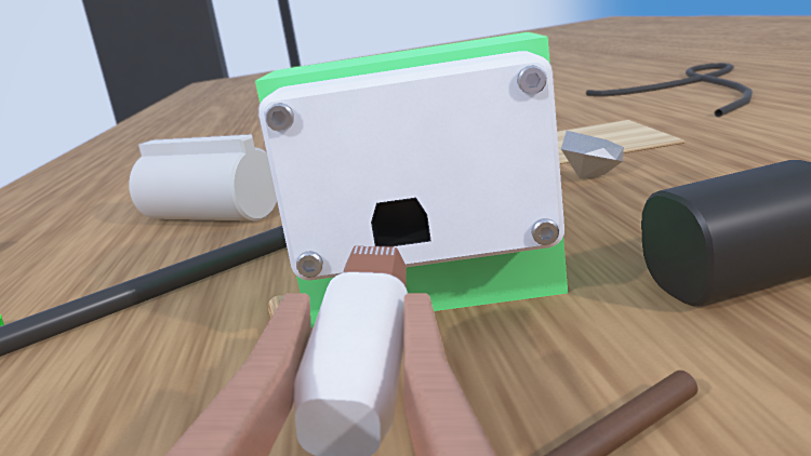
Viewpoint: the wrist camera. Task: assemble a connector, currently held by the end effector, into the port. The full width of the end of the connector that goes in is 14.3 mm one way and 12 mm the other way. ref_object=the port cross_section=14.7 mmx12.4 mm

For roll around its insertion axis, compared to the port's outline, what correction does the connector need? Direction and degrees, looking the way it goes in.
Counterclockwise 8.4°

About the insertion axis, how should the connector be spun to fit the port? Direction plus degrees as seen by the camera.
CCW 8.4°

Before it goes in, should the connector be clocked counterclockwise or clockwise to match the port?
counterclockwise

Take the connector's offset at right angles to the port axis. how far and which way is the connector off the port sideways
5 mm left

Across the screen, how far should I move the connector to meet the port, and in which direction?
5 mm to the right

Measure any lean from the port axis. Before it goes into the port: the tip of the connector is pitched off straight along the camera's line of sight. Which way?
Toward the lens

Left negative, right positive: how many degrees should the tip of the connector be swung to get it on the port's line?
-4.4°

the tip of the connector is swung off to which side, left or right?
right

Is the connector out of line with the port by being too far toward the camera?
No
